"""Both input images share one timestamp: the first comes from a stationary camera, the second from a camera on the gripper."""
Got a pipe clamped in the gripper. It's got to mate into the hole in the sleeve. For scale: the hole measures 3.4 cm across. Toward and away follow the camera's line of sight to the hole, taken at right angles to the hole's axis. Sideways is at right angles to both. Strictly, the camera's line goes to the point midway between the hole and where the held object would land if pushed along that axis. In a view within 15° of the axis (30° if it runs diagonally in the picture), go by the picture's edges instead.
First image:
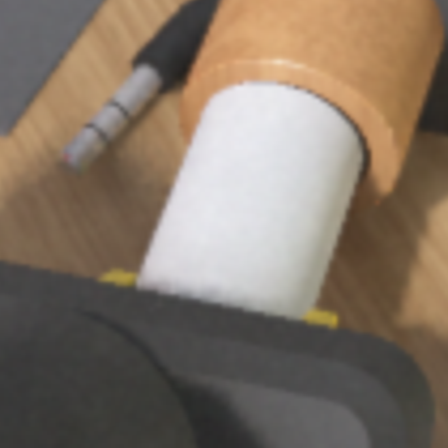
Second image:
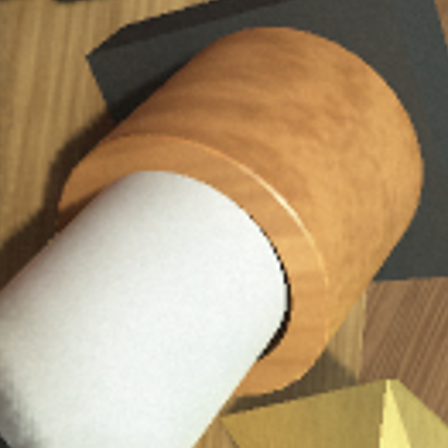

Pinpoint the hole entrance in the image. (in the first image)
(287, 141)

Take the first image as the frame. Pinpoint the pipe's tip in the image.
(281, 141)

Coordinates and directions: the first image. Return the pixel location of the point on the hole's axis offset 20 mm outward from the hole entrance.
(259, 218)

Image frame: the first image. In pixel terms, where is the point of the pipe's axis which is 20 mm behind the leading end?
(253, 218)

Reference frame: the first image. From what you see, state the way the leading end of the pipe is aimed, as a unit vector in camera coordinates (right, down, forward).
[0.24, -0.62, 0.75]

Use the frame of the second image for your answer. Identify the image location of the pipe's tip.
(182, 269)

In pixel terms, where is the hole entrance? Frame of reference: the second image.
(184, 275)

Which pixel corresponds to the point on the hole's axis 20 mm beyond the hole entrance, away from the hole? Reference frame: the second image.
(114, 355)

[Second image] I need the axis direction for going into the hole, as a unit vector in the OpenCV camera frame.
[0.54, -0.60, 0.59]

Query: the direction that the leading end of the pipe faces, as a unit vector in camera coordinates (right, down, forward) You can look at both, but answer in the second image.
[0.53, -0.61, 0.59]

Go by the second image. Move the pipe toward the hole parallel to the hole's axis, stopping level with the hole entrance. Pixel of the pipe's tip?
(183, 268)

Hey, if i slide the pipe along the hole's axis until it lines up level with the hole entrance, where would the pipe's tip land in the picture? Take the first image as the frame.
(282, 139)

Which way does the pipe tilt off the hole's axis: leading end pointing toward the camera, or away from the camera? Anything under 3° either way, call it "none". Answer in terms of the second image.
none
